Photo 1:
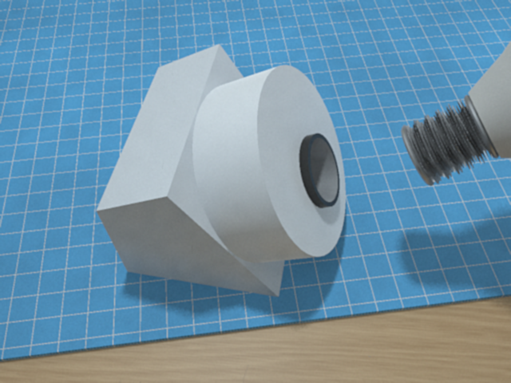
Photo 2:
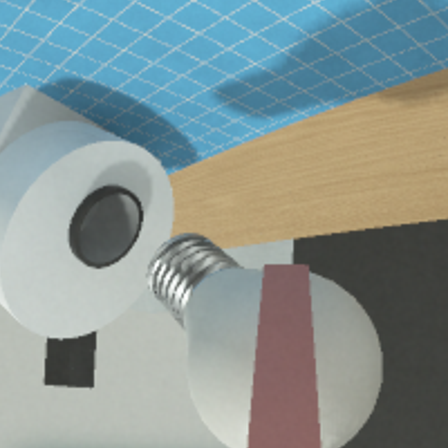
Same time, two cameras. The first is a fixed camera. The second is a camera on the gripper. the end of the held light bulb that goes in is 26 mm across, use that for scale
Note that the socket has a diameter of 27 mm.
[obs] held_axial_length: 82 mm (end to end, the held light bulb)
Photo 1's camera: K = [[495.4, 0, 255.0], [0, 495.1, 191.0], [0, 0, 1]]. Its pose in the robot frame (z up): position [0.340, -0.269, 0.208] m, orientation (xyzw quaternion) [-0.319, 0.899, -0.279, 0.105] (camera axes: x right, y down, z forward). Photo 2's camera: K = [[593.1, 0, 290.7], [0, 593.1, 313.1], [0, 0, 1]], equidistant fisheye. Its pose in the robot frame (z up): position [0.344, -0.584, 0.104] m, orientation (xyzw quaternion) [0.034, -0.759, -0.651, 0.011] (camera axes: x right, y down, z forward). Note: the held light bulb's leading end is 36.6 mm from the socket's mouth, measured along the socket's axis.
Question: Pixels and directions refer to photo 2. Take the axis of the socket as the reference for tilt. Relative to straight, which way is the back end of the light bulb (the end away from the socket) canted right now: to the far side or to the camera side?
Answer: Camera side
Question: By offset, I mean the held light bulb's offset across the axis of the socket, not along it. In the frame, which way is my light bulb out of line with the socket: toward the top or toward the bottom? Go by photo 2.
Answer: top
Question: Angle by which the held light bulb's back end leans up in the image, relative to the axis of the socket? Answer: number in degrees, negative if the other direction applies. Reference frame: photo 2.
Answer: -8
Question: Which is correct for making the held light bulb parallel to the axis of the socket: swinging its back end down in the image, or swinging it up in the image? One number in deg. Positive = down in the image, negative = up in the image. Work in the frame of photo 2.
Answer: -8
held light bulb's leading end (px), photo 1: (415, 156)
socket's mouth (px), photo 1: (324, 169)
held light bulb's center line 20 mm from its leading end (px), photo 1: (467, 132)
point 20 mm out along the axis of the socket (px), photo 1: (371, 160)
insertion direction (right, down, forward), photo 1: [-0.85, 0.16, 0.51]
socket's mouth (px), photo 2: (109, 229)
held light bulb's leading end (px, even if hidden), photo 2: (181, 266)
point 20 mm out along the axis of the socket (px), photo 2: (144, 251)
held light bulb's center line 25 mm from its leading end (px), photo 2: (220, 305)
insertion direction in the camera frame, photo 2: [-0.77, -0.46, 0.44]
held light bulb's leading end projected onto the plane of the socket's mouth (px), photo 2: (113, 224)
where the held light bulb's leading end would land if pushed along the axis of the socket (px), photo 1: (326, 174)
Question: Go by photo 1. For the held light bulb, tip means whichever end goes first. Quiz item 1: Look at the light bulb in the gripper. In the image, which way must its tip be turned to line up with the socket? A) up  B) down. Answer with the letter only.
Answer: A
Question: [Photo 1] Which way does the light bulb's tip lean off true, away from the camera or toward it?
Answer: Toward
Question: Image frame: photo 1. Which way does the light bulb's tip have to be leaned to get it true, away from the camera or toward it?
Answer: Away
